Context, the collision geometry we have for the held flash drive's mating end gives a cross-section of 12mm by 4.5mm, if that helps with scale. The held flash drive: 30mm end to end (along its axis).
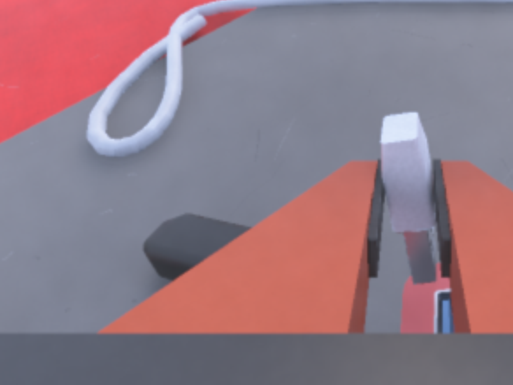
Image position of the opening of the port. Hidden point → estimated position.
(449, 316)

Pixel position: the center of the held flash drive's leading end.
(424, 264)

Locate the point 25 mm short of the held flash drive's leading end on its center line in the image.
(403, 149)

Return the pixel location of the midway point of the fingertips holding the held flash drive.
(409, 173)

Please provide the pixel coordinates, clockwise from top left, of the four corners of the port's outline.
(437, 292), (461, 290), (463, 343), (437, 345)

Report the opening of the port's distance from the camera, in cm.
13.8 cm

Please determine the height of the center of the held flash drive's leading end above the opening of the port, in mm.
10 mm

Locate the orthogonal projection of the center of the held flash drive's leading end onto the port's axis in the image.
(441, 280)

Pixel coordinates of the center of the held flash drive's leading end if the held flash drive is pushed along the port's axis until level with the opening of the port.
(433, 299)

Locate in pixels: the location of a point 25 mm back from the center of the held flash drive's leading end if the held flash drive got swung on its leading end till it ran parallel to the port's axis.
(400, 163)

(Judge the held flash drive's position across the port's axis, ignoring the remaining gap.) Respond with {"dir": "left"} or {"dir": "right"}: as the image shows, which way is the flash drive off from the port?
{"dir": "left"}

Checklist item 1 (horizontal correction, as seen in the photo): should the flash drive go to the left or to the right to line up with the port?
Right

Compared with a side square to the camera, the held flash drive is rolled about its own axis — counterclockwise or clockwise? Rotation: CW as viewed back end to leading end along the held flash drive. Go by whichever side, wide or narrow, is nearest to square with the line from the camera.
clockwise

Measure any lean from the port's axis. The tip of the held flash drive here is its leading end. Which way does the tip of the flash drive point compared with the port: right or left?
Left

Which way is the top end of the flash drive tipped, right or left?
It's tipped right.

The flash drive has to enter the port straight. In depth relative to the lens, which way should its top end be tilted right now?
Toward the lens

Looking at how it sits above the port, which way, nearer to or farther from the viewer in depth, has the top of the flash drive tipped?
Away from the viewer

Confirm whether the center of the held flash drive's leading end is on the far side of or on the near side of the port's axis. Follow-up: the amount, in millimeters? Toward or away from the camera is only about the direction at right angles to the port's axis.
far side, 5 mm

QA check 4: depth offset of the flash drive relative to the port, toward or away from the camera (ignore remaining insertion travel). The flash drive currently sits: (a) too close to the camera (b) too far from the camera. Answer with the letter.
b
